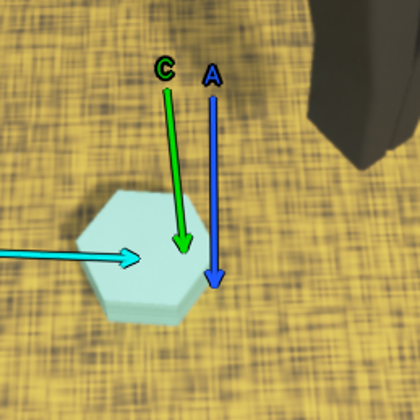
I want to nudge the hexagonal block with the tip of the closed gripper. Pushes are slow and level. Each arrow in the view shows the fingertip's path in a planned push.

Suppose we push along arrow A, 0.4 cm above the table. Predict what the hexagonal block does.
It slides, and turns clockwise by about 50° (seen from above).
